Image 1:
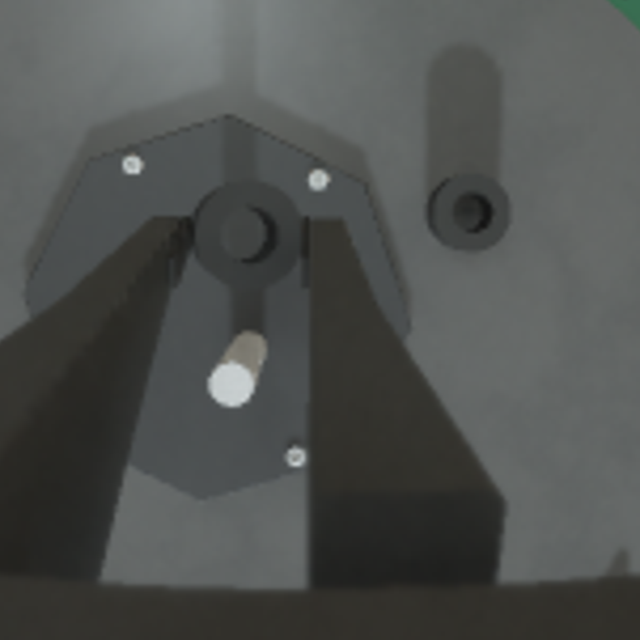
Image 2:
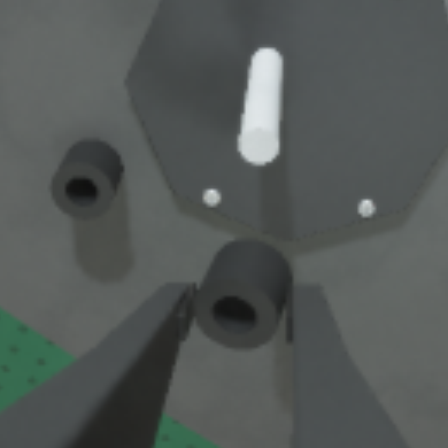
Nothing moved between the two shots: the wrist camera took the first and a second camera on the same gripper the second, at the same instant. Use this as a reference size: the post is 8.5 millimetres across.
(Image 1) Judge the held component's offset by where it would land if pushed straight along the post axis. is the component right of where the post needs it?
yes
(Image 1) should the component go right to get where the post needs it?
no
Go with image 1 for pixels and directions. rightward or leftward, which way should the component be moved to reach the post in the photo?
leftward
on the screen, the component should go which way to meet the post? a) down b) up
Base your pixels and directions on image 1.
a
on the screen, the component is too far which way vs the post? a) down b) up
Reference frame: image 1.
b
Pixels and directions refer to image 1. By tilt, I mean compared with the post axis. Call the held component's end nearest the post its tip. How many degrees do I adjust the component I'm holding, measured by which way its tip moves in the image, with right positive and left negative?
11°
